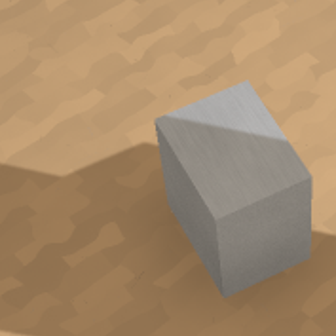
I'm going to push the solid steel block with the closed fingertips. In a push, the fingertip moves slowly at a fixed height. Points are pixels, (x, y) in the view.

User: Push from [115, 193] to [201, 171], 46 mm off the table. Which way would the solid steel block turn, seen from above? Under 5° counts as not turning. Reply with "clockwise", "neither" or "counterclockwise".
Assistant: clockwise

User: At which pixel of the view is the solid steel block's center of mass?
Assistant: [235, 191]

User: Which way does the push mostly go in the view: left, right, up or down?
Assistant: right
